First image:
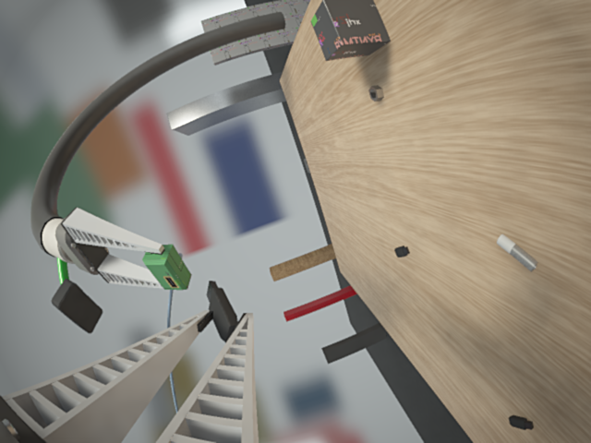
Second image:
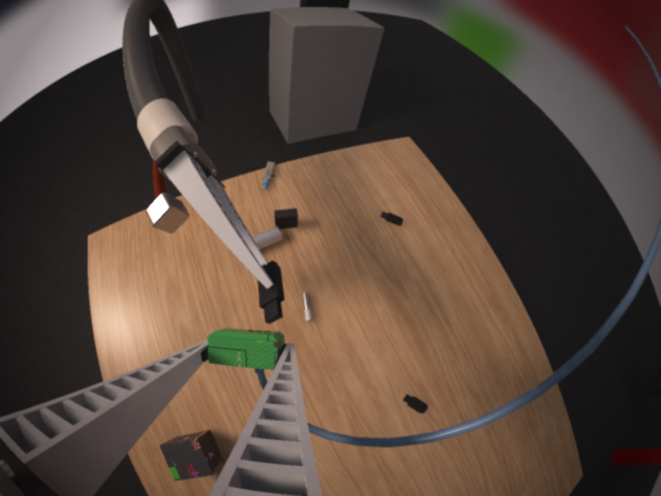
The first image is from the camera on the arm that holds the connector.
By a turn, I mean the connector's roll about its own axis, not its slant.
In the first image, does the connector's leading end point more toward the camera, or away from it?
Away
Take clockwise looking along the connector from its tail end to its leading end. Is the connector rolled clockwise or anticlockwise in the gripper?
Clockwise
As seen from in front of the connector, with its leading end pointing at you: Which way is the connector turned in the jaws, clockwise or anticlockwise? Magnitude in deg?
22 degrees anticlockwise
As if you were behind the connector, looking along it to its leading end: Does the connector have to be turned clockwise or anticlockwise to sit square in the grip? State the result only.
Anticlockwise
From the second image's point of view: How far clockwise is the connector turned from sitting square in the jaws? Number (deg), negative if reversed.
-22
